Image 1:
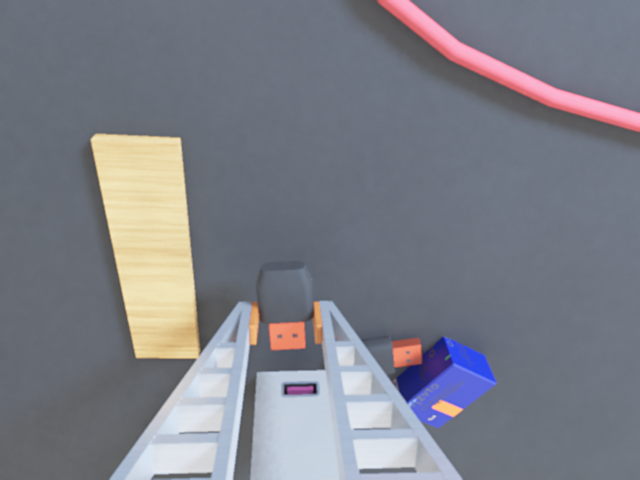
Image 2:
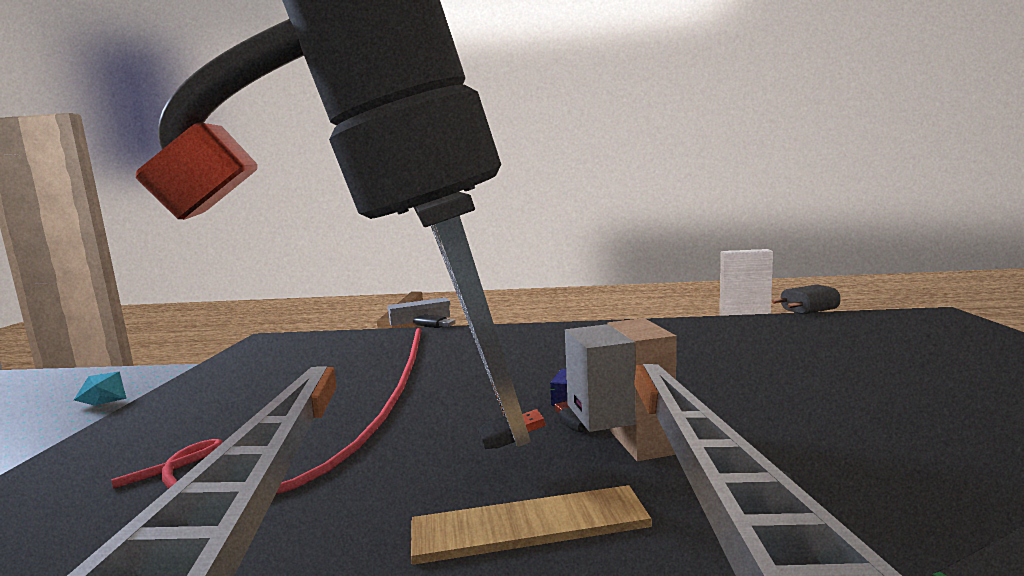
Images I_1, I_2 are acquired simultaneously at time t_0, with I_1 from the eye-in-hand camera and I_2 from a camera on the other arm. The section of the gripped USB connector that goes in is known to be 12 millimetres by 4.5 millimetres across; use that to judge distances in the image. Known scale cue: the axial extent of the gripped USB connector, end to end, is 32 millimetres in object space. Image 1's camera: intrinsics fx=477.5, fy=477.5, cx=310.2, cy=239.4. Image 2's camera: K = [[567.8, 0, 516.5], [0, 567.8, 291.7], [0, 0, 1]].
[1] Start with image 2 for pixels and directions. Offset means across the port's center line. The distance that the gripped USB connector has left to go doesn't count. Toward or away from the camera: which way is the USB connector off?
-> Toward the camera
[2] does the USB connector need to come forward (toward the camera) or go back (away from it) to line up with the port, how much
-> back, 2.6 mm
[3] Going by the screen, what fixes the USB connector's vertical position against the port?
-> Bring it higher
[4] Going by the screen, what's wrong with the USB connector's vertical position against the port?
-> It's low
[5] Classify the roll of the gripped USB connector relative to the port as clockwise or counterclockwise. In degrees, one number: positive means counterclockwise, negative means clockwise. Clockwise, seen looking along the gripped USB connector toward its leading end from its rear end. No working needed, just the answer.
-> 0
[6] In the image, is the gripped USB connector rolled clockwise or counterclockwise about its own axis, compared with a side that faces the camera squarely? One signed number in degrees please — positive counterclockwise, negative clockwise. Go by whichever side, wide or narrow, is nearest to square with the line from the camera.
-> -28
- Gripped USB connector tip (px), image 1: [288, 345]
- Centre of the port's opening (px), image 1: [300, 389]
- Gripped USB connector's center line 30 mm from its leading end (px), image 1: [283, 270]
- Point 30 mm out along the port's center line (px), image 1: [300, 332]
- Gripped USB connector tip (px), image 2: [541, 417]
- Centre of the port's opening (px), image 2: [577, 402]
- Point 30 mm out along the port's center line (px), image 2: [521, 411]
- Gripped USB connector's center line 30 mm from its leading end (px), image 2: [484, 437]
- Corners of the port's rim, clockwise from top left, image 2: [573, 393], [581, 402], [582, 412], [574, 402]
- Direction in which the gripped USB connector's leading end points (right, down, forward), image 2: [0.94, -0.29, 0.20]
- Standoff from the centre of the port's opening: 2.09 cm
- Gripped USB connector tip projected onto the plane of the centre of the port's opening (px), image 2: [580, 411]
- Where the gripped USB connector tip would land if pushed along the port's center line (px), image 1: [289, 383]
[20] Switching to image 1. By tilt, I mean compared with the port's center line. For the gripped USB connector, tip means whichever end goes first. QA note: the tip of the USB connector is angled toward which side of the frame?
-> Right
